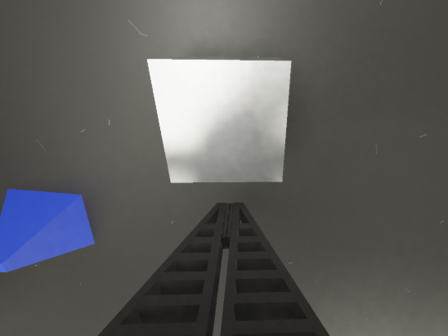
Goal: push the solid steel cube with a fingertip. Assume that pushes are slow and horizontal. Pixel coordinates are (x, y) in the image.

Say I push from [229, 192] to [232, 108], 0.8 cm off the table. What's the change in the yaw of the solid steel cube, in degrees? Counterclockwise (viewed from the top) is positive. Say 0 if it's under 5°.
0
